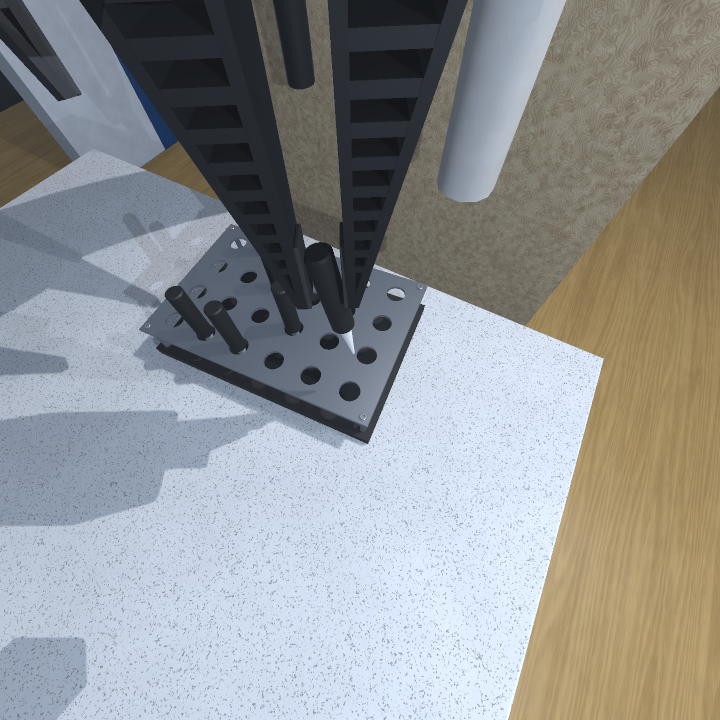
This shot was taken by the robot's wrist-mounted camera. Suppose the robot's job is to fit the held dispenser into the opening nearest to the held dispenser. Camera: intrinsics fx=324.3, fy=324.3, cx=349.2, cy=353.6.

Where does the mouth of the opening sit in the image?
[349, 391]
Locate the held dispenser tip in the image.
[353, 352]
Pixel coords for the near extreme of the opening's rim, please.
[350, 401]
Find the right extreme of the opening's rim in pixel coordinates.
[360, 390]
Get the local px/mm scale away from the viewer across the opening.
1.3
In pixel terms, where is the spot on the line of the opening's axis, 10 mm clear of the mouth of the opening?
[349, 385]
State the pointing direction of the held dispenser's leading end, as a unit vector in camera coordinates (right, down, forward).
[0.18, 0.48, 0.86]
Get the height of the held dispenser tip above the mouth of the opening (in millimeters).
46.9 mm
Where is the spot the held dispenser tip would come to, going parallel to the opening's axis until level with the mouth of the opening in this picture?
[354, 383]
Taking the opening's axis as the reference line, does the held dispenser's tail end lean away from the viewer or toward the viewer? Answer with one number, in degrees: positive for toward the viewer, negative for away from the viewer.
-1.5
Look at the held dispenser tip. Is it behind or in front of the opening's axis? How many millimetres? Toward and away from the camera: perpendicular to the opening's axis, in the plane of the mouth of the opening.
Behind, 5.9 mm
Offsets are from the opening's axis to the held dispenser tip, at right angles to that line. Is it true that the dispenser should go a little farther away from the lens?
No
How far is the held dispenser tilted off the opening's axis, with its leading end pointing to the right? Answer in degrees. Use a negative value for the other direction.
8.5
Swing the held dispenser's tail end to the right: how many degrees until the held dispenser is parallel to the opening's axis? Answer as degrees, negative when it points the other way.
8.5
